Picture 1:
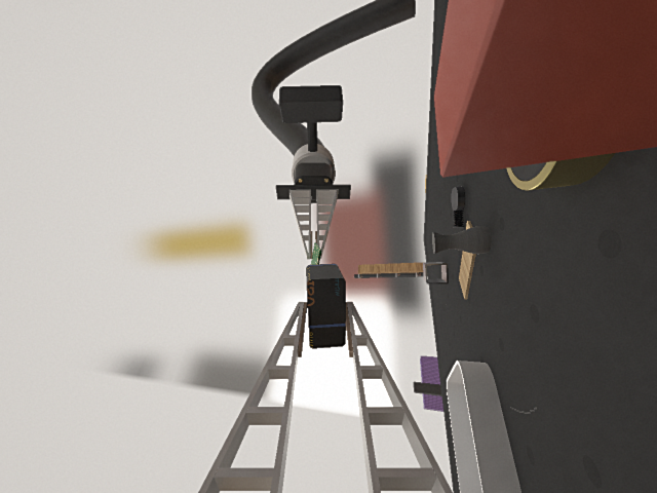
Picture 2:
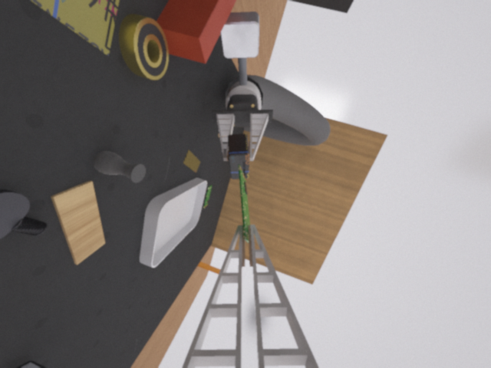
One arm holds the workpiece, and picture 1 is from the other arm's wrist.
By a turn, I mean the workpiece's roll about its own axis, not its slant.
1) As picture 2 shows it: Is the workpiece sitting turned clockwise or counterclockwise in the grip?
counterclockwise
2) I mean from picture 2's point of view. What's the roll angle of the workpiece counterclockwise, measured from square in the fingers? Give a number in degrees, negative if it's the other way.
11
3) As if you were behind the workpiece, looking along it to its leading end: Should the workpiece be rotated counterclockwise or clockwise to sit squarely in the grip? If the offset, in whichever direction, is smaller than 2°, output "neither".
clockwise
